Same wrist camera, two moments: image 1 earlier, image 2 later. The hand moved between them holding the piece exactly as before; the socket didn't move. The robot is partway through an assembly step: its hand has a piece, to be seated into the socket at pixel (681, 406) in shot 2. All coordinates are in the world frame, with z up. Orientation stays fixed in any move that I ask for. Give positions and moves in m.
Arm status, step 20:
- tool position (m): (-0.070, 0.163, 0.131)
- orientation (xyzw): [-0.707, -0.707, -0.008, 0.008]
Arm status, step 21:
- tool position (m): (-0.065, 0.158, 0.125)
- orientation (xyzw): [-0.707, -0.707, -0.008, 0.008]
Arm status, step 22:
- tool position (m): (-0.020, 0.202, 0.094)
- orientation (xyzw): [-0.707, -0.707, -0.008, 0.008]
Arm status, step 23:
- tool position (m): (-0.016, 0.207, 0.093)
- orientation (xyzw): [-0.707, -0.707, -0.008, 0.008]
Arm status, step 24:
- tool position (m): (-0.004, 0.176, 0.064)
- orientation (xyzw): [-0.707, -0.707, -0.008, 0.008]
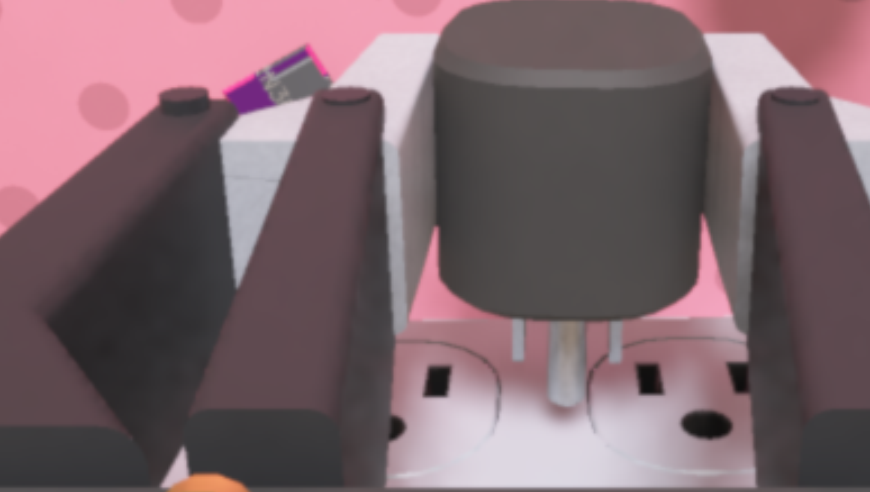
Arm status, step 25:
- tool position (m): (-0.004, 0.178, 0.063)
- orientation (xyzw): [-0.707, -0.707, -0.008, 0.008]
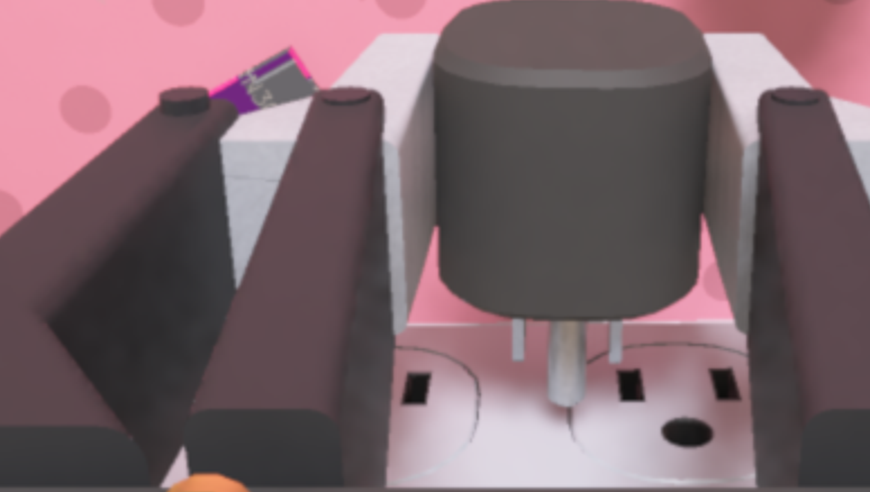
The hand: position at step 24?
(-0.004, 0.176, 0.064)

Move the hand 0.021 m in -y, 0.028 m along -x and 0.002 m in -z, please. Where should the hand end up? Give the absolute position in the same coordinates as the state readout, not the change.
(-0.032, 0.157, 0.061)

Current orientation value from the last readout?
[-0.707, -0.707, -0.008, 0.008]
